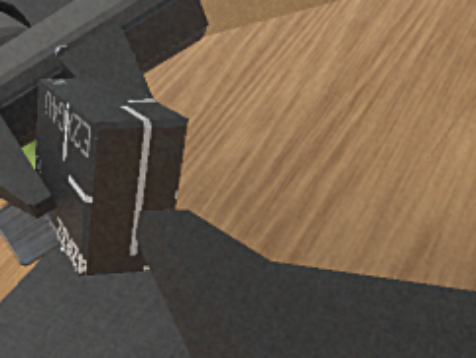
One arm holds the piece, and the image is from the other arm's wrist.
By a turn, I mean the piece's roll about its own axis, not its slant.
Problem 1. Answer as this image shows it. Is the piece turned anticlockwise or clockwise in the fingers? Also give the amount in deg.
31 deg clockwise
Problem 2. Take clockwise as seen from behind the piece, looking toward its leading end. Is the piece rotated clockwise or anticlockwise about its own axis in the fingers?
Anticlockwise
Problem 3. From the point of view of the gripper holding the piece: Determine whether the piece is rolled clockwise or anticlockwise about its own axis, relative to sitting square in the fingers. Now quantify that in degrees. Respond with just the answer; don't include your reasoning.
31 deg anticlockwise
